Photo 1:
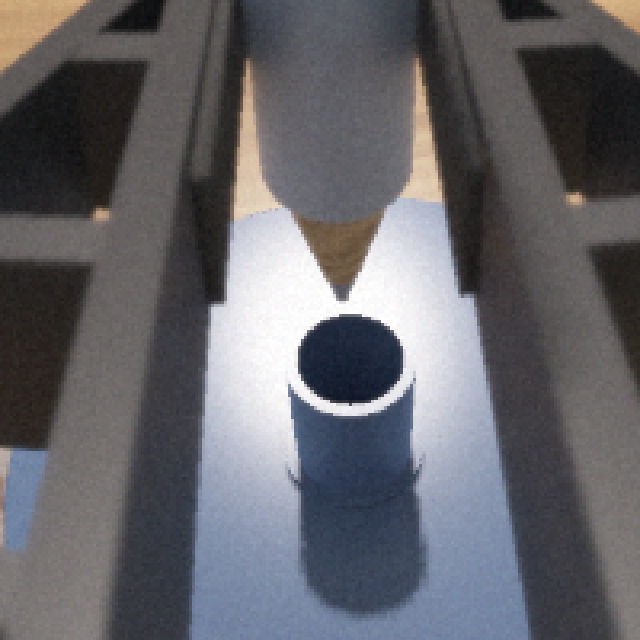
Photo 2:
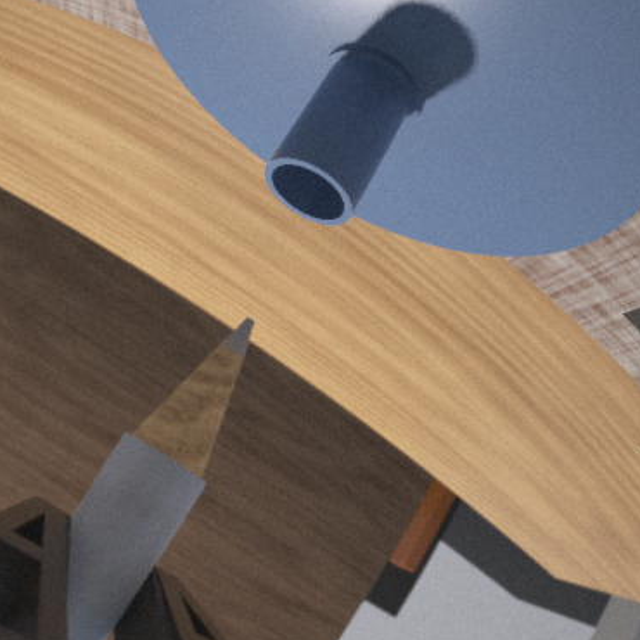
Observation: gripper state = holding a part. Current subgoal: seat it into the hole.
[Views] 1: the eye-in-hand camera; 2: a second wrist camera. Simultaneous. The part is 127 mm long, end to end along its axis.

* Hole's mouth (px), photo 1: [350, 358]
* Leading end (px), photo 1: [342, 298]
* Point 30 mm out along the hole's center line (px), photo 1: [346, 247]
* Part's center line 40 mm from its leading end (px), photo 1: [333, 72]
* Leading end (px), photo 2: [250, 320]
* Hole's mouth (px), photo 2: [307, 193]
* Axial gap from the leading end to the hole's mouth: 32 mm
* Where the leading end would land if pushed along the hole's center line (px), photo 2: [333, 182]
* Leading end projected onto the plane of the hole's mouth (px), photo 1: [347, 410]
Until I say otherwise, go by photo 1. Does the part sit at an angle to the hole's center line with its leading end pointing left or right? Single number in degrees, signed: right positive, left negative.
0
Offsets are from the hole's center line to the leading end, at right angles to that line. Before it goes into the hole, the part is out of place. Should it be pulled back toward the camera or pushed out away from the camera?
Pushed out
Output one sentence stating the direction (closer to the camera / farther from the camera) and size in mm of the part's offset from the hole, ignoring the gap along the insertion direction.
The part is 9 mm closer to the camera.
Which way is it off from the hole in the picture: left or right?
Left
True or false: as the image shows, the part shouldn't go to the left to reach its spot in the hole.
True
